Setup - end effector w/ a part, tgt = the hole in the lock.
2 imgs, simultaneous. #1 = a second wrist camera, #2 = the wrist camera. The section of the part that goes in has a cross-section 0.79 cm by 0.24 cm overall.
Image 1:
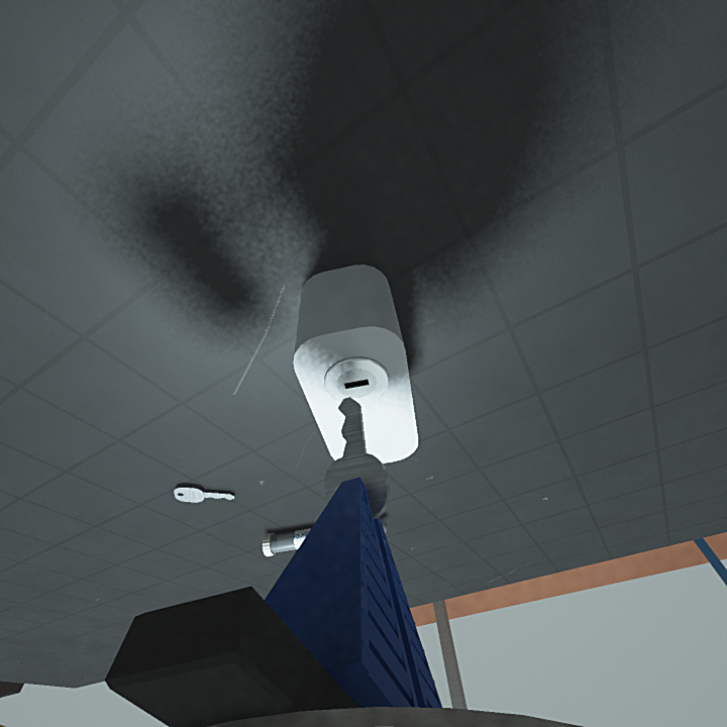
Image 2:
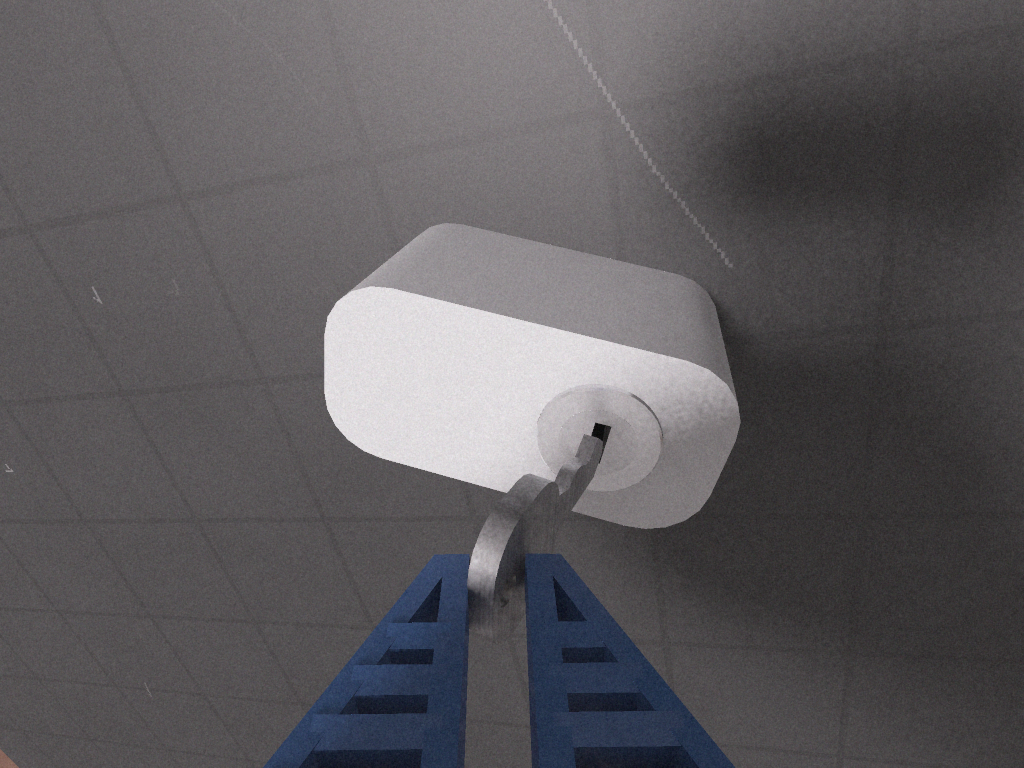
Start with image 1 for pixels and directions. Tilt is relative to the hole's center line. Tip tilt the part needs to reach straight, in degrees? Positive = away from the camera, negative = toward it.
+16°
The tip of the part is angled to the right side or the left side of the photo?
It is angled to the left side.
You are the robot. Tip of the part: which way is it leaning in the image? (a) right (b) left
b
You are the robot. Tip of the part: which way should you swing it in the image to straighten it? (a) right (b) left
a
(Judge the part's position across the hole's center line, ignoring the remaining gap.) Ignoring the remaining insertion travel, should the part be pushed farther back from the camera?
No.
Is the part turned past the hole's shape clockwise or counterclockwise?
counterclockwise
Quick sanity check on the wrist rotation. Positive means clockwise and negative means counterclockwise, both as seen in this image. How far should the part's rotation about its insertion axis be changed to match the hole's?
9°
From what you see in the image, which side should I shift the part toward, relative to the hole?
The right
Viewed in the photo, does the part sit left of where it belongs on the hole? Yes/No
Yes
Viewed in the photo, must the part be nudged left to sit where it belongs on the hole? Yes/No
No
